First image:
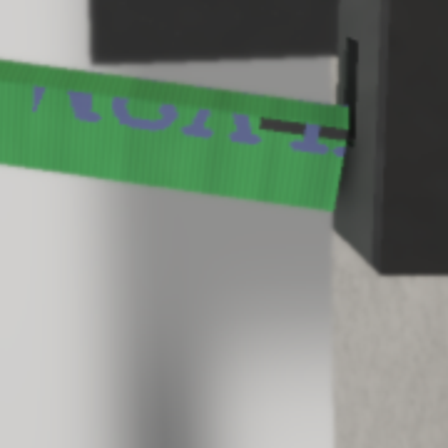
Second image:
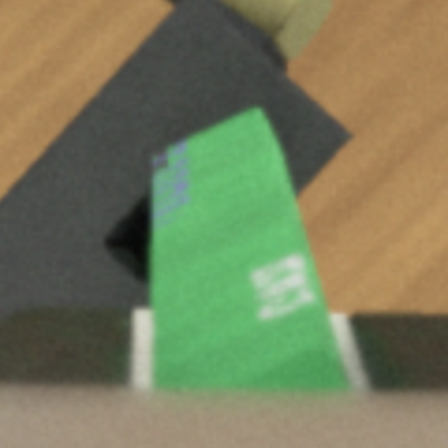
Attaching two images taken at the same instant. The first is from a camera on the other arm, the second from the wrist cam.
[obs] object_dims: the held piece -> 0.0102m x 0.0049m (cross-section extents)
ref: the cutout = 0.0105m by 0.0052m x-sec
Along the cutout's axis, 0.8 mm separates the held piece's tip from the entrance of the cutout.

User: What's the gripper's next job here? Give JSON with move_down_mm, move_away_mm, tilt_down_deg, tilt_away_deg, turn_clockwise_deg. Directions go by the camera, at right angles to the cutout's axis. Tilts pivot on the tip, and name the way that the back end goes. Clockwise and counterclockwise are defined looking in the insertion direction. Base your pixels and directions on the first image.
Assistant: {"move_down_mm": -6.8, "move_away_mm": -0.7, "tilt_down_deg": 7, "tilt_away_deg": -9, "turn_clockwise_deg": -22}
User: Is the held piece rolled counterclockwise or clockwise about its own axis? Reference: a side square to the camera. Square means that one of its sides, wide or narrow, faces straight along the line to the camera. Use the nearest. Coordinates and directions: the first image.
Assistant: Clockwise
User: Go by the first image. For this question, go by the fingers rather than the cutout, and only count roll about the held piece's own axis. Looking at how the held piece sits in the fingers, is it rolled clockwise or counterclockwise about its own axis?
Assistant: Counterclockwise
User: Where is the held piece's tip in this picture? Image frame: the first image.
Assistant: [340, 159]
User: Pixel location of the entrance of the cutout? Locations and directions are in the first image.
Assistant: [350, 91]
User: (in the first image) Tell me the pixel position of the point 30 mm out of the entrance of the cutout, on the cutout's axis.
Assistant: [49, 88]
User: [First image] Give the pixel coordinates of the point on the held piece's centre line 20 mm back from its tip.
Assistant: [144, 132]
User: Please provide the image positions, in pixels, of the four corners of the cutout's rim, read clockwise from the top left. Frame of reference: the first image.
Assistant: [346, 37], [358, 40], [354, 146], [342, 139]
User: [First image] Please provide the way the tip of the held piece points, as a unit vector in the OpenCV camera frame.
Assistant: [0.99, 0.14, -0.05]
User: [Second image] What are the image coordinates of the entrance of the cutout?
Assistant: [164, 219]
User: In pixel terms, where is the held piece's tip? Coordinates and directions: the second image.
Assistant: [217, 157]
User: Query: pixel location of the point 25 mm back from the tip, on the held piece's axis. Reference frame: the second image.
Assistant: [225, 214]
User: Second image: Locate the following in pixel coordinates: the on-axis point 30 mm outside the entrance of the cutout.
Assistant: [144, 220]
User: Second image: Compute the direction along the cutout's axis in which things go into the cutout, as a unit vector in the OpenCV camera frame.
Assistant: [0.05, 0.07, 1.00]
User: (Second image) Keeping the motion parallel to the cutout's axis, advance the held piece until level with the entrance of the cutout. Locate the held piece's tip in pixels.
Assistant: [217, 157]
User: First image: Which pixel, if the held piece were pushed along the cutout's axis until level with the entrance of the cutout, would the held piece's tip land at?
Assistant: [348, 159]
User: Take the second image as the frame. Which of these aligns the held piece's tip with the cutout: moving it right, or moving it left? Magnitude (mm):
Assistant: 4.5 mm left
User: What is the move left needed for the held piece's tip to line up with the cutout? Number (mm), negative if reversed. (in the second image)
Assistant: +4.5
